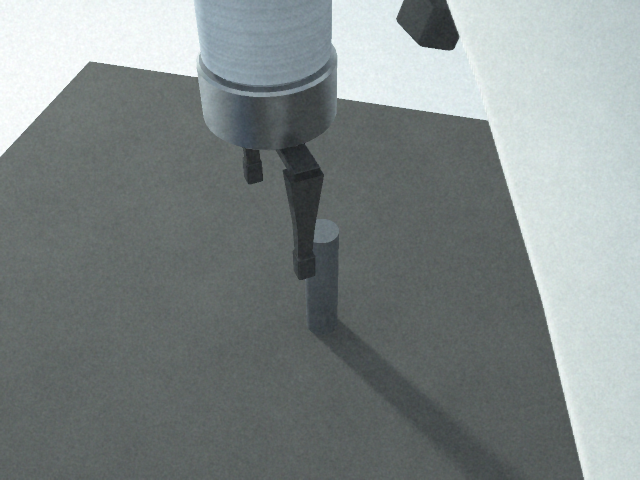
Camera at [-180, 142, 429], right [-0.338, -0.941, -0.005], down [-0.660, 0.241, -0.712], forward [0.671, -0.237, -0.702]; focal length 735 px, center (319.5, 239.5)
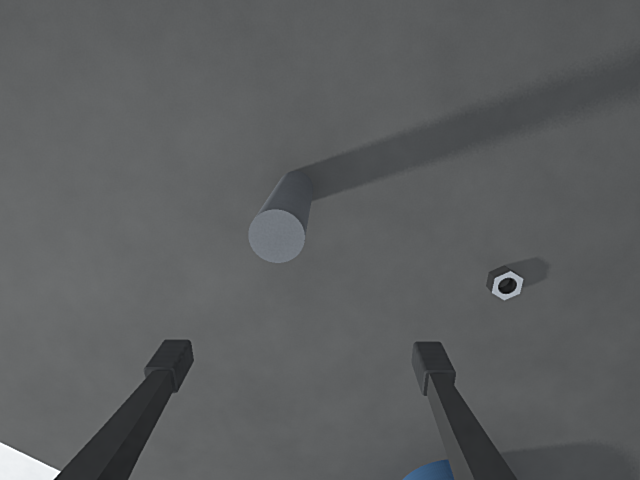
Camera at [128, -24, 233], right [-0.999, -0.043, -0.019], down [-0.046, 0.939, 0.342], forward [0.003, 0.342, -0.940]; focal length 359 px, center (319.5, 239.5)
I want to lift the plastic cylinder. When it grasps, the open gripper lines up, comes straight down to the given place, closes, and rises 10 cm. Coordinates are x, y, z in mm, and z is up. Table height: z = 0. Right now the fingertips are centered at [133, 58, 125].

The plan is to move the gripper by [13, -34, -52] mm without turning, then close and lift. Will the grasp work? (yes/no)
yes

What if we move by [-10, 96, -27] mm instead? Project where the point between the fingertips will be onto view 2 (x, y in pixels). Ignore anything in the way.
[319, 471]

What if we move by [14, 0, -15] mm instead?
[270, 325]
